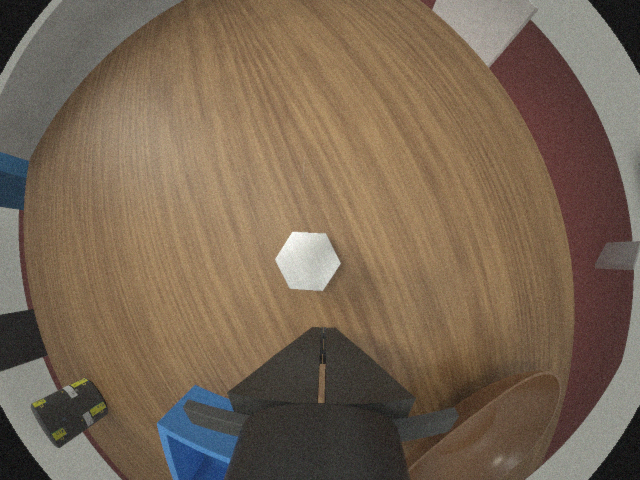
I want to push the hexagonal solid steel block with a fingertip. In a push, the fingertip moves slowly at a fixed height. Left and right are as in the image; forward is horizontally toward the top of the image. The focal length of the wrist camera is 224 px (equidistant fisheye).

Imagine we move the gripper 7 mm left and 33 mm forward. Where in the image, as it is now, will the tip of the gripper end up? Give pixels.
(312, 280)

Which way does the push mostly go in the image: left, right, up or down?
up

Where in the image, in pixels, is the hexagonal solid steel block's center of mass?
(308, 260)

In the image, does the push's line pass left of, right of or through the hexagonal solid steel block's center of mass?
Through it

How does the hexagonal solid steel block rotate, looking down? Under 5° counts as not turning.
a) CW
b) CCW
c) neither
c

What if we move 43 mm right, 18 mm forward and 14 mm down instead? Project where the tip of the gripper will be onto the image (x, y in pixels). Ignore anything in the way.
(384, 297)
